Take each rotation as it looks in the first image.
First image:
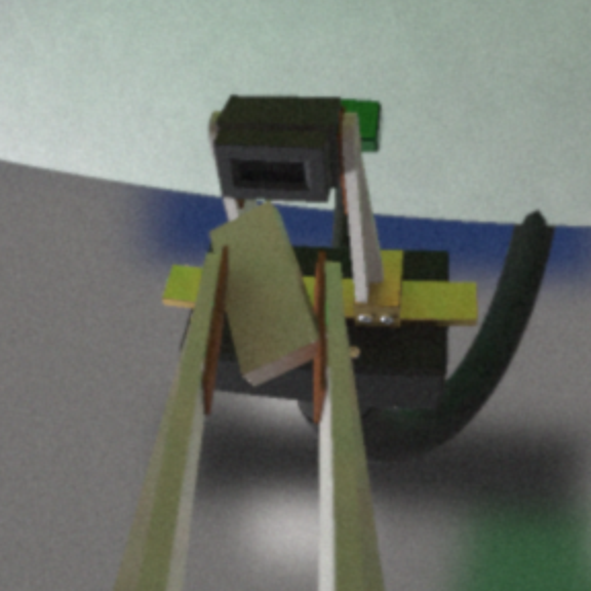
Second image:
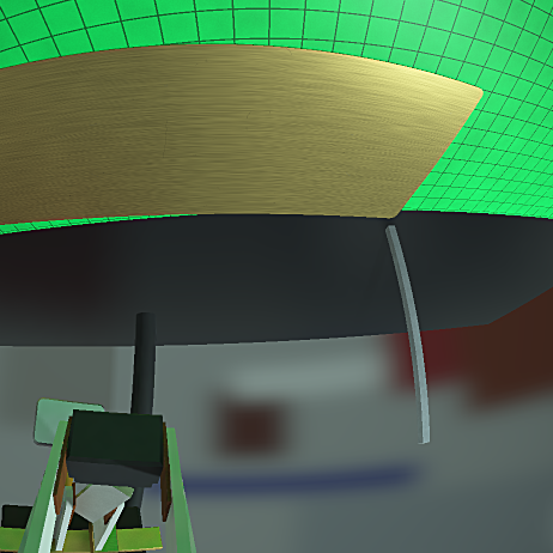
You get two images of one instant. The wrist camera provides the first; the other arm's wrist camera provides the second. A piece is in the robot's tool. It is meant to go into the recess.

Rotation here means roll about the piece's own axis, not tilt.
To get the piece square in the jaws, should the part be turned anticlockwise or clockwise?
Clockwise
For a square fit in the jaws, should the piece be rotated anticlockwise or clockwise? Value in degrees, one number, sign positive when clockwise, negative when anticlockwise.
+31
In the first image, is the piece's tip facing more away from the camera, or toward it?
Away
